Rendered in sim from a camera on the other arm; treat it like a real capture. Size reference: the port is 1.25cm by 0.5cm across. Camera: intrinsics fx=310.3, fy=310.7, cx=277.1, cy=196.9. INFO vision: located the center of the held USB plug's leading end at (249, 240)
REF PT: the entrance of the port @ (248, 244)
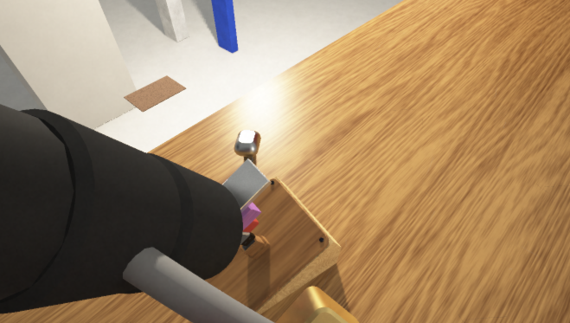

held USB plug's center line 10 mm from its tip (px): (243, 237)
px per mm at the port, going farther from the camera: 1.0
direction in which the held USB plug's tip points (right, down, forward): [0.41, 0.31, 0.86]
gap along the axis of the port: 4 mm

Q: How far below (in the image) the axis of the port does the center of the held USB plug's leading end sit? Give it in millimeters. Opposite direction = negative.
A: -3

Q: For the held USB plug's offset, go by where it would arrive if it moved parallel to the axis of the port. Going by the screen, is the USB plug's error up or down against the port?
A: The error is up on the screen.

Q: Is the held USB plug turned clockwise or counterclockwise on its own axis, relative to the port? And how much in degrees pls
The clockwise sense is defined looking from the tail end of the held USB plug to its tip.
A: counterclockwise, 2°

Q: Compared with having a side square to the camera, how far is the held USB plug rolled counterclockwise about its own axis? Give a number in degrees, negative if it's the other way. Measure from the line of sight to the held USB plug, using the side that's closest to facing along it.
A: -27

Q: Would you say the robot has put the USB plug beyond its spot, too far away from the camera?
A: No
